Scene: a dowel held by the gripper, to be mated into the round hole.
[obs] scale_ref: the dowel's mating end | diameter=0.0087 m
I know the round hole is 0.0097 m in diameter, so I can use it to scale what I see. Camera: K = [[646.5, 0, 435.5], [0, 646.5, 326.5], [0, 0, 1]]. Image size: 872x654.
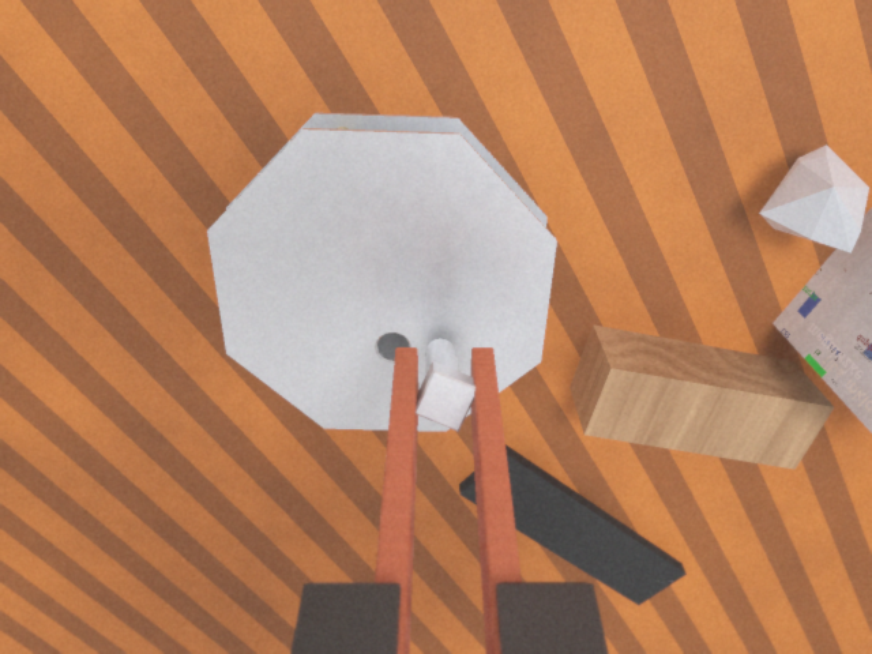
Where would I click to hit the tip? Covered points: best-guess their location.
(440, 353)

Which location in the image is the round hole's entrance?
(393, 348)

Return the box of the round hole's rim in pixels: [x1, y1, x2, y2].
[376, 334, 409, 361]

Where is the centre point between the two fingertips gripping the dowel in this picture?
(444, 371)

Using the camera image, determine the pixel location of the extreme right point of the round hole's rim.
(409, 348)

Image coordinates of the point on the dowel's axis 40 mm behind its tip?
(446, 401)

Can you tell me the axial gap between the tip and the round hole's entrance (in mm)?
4.5 mm

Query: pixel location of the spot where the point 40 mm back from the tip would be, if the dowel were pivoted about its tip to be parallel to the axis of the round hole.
(441, 445)

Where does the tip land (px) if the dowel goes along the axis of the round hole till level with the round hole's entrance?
(440, 345)

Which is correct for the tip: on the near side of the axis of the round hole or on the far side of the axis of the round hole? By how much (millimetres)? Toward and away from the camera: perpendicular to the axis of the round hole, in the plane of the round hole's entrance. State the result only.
Near side, 1.9 mm

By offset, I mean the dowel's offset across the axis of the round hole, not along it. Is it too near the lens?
Yes

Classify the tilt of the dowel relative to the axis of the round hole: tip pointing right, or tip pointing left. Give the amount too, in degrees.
Left, 1°

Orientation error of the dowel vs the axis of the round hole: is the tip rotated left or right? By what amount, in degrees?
Left, 1°

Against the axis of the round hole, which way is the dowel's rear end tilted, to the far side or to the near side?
Near side
